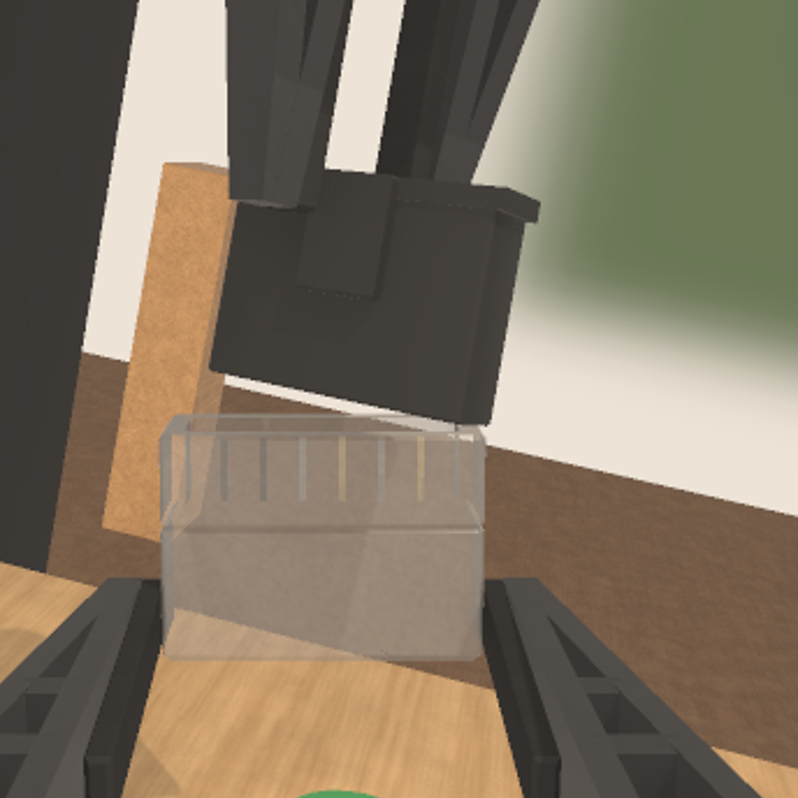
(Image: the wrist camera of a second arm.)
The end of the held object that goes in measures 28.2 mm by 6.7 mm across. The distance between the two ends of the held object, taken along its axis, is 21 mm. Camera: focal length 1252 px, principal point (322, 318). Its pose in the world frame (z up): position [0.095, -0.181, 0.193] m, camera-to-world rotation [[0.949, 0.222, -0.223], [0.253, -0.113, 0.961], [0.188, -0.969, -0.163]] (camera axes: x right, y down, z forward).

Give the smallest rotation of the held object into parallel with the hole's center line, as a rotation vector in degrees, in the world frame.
[9, -8, 2]
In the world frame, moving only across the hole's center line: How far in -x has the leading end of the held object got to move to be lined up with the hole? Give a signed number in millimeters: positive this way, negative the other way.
6
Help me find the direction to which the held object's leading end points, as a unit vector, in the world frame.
[0.05, -0.15, -0.99]
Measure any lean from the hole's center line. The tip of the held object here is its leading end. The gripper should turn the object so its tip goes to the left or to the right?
So the tip goes to the right.
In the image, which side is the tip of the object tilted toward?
Left
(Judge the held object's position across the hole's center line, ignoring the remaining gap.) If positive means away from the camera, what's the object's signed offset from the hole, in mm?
-15 mm
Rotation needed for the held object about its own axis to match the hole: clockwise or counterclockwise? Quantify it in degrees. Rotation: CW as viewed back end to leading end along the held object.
counterclockwise, 34 degrees
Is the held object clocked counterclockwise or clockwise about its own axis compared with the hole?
clockwise
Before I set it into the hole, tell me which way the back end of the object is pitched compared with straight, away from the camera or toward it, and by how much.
Away from the camera by 7°
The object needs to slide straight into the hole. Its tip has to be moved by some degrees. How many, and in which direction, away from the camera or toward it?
7 degrees, away from the camera.
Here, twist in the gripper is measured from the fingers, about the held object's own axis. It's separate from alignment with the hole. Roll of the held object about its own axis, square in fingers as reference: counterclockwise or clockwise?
counterclockwise
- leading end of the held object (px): (342, 397)
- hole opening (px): (322, 424)
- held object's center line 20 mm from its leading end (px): (379, 188)
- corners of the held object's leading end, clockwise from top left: (205, 370), (245, 374), (492, 427), (459, 425)
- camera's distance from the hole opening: 13.4 cm
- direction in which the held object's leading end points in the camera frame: [-0.17, 0.99, 0.00]
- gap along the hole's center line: 6 mm
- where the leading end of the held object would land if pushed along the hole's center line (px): (342, 456)
